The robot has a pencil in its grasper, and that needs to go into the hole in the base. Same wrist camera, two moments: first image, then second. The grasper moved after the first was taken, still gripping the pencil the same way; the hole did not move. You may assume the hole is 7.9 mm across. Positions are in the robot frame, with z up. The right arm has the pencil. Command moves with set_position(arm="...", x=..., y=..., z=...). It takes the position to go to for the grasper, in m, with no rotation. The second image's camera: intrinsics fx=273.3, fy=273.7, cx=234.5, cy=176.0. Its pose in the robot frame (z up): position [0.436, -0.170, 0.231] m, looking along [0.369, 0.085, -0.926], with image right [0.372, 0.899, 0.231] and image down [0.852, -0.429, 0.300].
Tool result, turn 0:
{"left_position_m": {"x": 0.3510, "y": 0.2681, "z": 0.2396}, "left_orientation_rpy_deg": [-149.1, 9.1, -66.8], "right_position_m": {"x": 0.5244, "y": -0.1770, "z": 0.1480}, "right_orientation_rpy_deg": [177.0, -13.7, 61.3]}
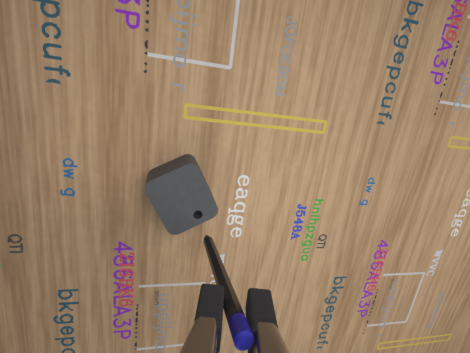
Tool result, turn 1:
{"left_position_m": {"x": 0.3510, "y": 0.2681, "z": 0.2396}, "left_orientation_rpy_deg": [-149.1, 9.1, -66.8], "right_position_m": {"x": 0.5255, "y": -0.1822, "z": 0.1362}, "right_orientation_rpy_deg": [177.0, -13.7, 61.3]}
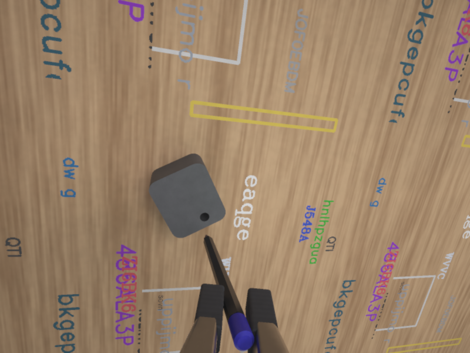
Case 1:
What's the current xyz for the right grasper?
{"x": 0.5255, "y": -0.1822, "z": 0.1362}
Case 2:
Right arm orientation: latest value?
[177.0, -13.7, 61.3]
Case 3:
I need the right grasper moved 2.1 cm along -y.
set_position(arm="right", x=0.5255, y=-0.2032, z=0.1362)
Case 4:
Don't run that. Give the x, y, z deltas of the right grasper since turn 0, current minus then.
{"x": 0.0011, "y": -0.0052, "z": -0.0118}
